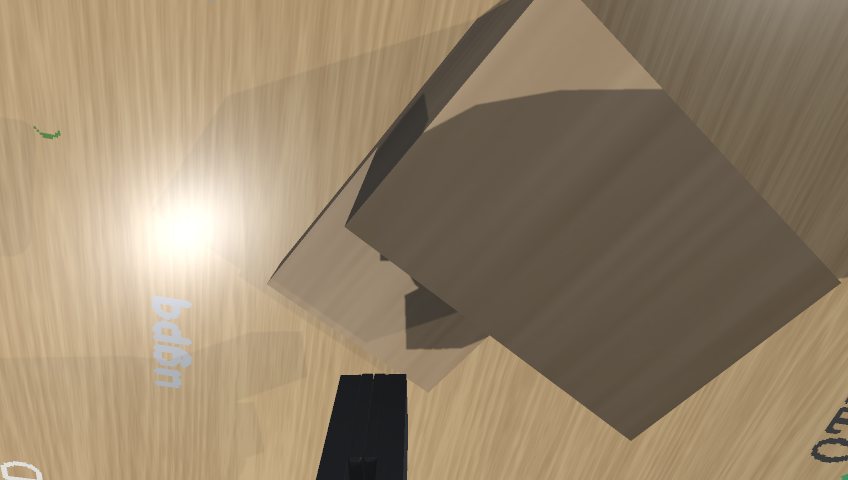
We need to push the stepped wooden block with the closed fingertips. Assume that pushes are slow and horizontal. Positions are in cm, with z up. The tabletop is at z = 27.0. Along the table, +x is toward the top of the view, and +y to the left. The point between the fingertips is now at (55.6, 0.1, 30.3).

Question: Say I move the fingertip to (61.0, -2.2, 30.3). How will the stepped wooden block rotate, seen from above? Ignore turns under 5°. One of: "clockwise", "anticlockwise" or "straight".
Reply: clockwise

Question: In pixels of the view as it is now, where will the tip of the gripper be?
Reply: (499, 151)

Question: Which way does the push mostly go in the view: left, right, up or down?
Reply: up

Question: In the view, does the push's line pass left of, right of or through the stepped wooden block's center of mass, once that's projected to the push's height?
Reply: Left of it
